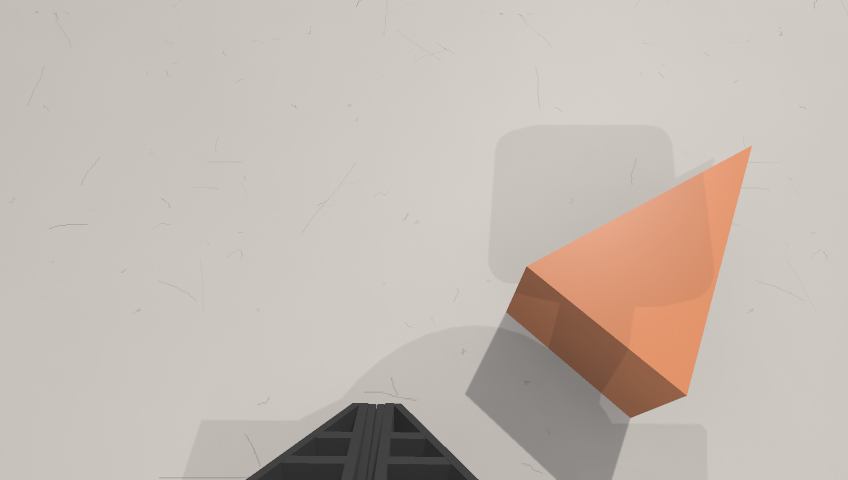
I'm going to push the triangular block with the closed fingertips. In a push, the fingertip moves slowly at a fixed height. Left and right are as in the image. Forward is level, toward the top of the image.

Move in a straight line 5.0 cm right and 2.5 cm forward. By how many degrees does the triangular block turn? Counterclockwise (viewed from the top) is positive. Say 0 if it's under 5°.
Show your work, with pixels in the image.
The push goes from (377, 419) to (583, 313).
In the image, it goes mostly right.
The center of mass is at (632, 286). Projected to the push's height, it's at (625, 293).
The push's line passes through the center of mass.
Pushing right, through the center of mass, slides it with almost no turn.
Answer: 0

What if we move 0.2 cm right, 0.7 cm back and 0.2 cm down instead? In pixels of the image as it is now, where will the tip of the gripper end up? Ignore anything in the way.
(386, 454)

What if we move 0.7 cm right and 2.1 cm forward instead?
(410, 329)

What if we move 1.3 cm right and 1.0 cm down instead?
(434, 425)
